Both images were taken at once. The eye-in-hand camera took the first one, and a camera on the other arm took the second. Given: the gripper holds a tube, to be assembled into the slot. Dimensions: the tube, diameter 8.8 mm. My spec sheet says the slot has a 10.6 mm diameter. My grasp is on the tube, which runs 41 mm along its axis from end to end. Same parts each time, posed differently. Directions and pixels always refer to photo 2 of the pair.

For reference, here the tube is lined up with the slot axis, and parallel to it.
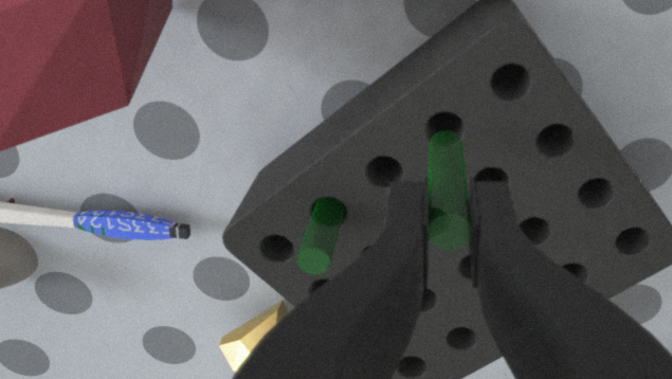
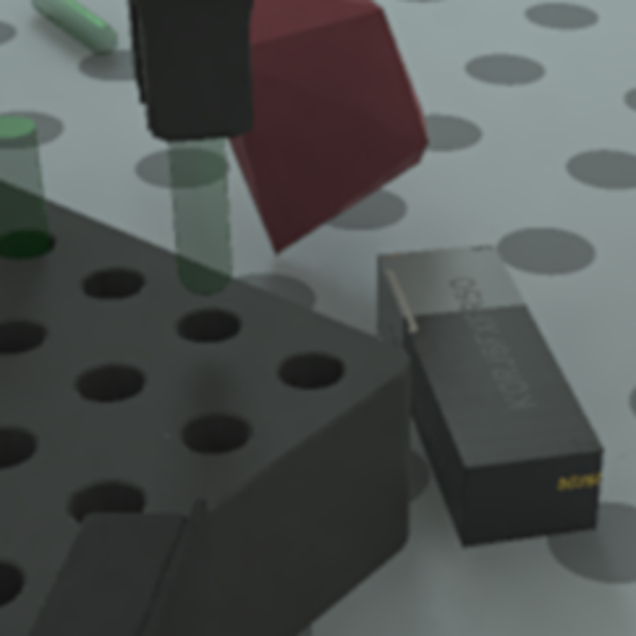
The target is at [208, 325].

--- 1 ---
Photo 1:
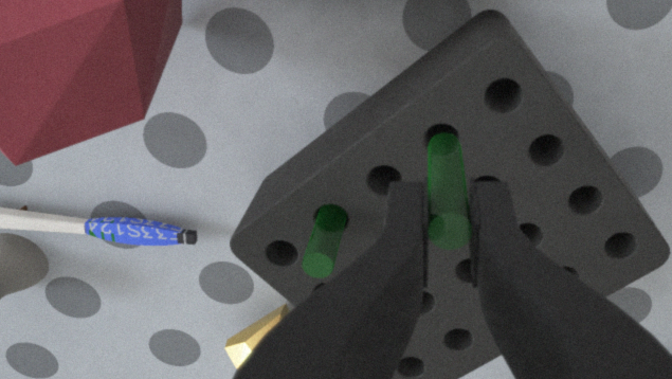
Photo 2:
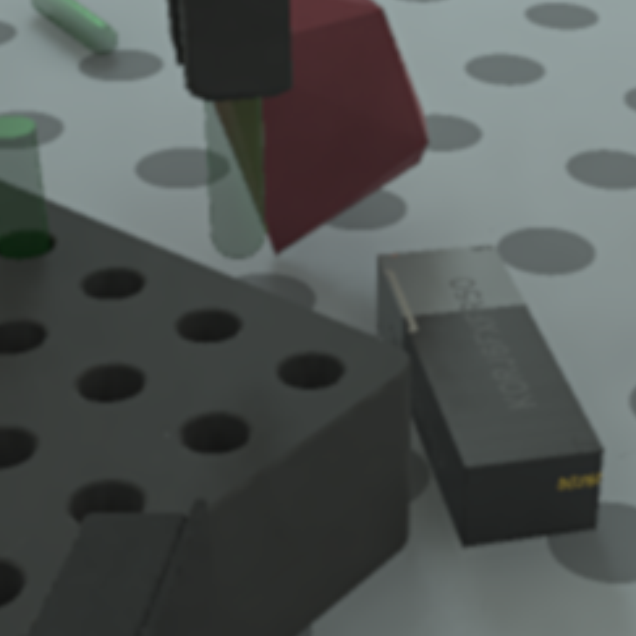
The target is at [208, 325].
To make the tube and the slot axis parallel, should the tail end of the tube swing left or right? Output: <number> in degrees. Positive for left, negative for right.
1

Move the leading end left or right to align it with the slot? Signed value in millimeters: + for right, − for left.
-5.5

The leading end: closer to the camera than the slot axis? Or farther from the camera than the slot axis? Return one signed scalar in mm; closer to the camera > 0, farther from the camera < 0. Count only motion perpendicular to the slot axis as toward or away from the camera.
-0.4
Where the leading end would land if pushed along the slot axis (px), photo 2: [242, 322]

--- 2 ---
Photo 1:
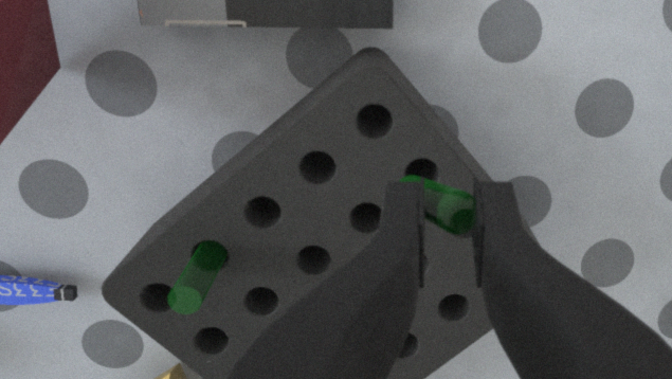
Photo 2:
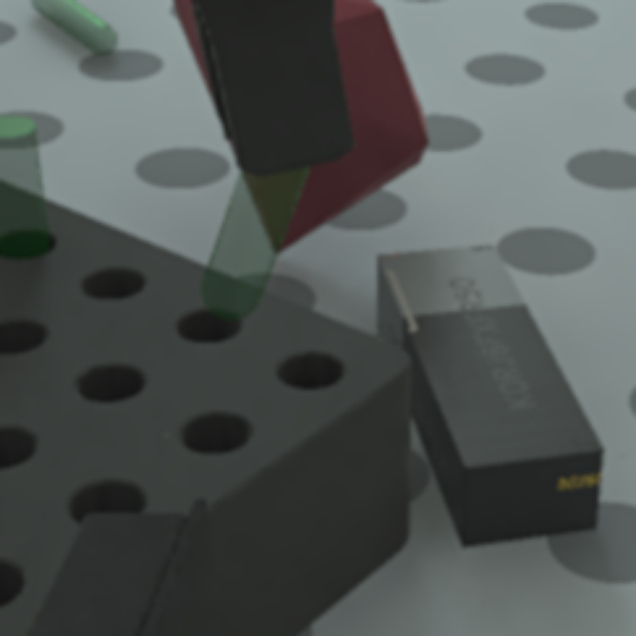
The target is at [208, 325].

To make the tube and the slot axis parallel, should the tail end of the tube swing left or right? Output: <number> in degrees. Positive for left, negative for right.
18

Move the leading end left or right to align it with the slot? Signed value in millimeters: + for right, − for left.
-2.5

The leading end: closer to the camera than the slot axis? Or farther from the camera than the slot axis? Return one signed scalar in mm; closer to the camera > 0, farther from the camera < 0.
25.7
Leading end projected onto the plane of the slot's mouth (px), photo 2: [230, 410]

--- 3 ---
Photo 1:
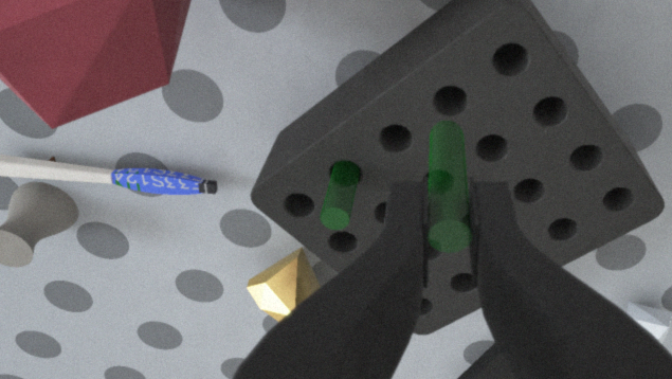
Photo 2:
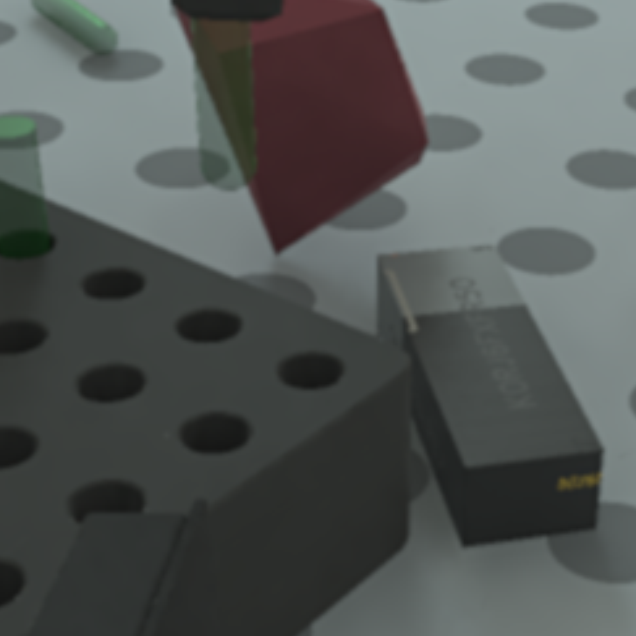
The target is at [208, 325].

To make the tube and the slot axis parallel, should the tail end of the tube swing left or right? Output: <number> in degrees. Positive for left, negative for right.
0

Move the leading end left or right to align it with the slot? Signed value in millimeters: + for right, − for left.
-4.7

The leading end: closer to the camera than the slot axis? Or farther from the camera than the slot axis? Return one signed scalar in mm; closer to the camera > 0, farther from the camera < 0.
-2.4
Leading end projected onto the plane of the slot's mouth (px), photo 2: [236, 316]
